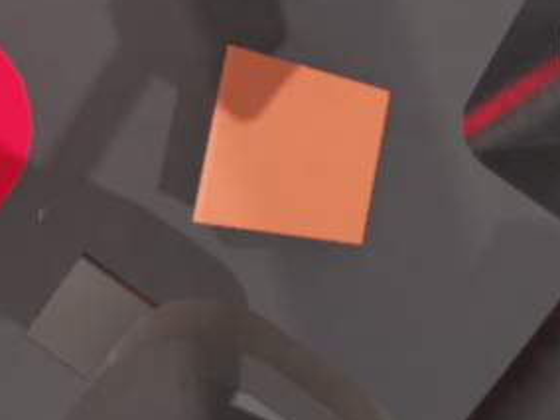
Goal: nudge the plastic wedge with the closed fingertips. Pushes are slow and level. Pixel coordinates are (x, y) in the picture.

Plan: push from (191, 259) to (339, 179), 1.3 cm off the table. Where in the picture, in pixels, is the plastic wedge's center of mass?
(273, 146)

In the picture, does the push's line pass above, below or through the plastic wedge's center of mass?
Below it

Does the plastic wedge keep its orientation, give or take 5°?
No.
